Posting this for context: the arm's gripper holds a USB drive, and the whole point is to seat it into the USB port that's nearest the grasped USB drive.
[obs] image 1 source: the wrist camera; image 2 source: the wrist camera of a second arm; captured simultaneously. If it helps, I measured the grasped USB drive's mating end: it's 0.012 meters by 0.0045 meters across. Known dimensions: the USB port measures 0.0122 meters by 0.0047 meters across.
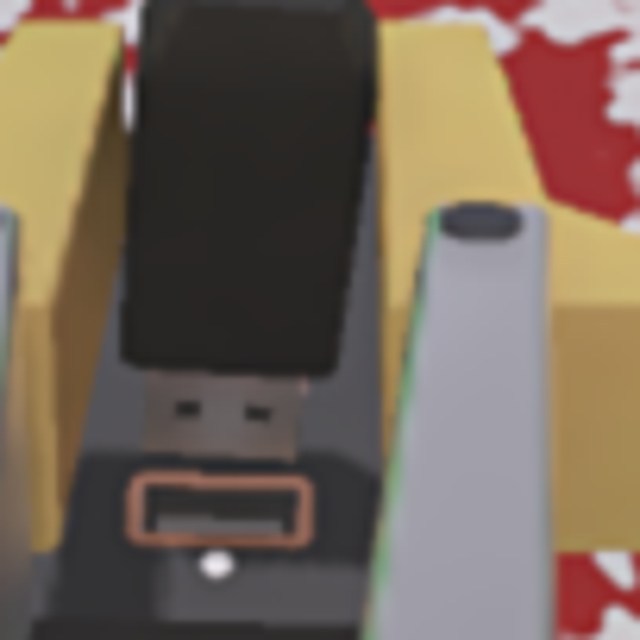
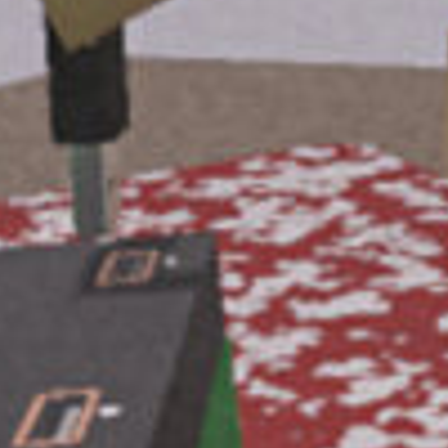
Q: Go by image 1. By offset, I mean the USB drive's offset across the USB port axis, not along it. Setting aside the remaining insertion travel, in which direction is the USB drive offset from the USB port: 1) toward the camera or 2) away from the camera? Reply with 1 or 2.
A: 2
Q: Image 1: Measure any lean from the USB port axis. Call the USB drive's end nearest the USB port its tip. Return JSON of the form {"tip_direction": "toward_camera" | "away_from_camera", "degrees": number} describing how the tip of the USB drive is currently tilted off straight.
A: {"tip_direction": "away_from_camera", "degrees": 2}
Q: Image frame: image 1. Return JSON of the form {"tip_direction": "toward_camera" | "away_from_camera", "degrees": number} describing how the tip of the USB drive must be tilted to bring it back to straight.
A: {"tip_direction": "toward_camera", "degrees": 2}
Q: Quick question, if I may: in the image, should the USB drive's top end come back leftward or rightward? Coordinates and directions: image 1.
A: It should come back 3° leftward.
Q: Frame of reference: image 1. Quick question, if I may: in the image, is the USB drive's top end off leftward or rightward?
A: It is off 3° rightward.
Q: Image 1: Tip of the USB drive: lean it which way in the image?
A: Right
